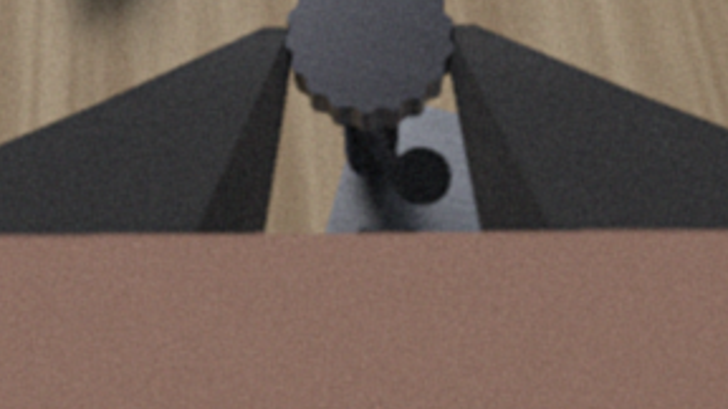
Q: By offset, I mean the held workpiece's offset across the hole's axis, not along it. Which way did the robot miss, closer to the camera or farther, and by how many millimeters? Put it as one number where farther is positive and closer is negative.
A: +2.0 mm
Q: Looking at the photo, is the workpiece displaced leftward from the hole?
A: Yes
